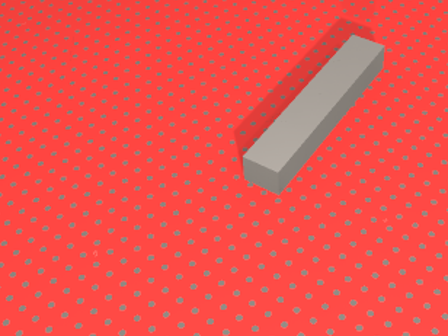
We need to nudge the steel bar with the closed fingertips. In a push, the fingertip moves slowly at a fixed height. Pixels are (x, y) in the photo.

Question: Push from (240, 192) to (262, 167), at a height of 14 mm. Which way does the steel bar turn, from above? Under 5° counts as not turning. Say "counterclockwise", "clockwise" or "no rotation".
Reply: no rotation
